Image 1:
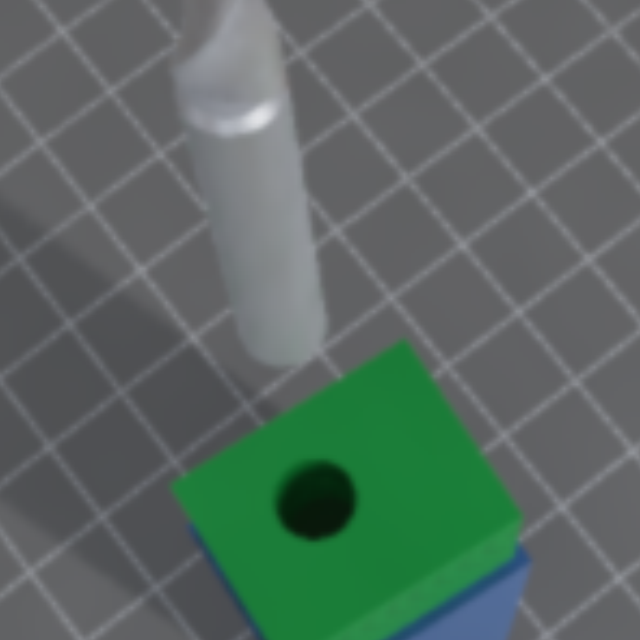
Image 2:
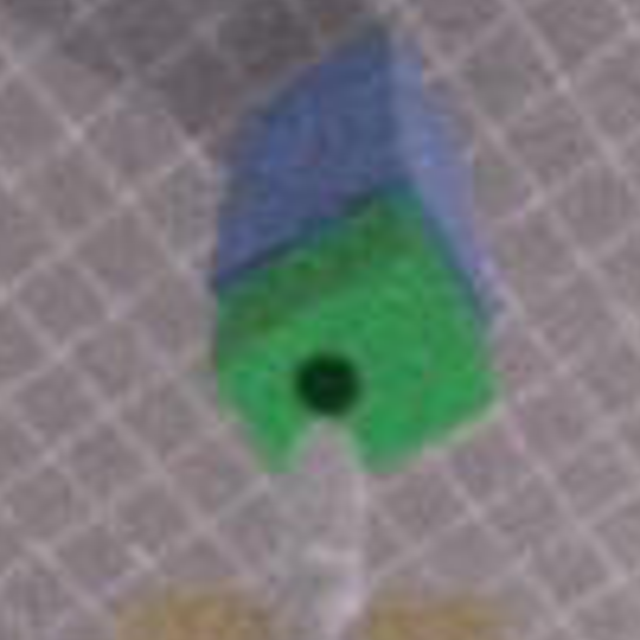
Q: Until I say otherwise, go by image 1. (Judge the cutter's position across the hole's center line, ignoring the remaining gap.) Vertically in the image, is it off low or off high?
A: High
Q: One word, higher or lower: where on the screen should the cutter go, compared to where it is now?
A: lower
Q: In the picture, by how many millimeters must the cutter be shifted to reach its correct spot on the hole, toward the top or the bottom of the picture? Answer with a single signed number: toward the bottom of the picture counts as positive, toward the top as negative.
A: +8.1 mm
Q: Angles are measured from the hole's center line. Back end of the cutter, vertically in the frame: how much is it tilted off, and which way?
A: 8.2°, up
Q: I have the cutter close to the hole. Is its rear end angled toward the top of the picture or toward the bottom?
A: Top
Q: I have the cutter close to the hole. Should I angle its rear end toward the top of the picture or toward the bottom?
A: Bottom
